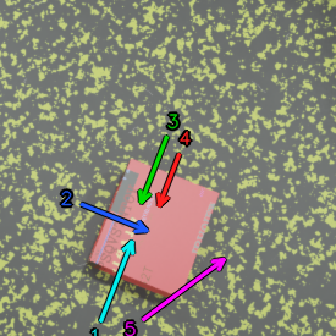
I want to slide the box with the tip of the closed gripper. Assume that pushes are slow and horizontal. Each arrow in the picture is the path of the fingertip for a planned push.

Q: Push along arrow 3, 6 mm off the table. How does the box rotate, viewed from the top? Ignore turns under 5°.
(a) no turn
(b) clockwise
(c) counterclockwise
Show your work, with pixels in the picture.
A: The push goes from [166, 137] to [141, 201].
In the picture, it goes mostly down.
The center of mass is at [151, 229].
The push's line passes left of the center of mass.
Pushing down, left of the center of mass, turns it counterclockwise.
Answer: c
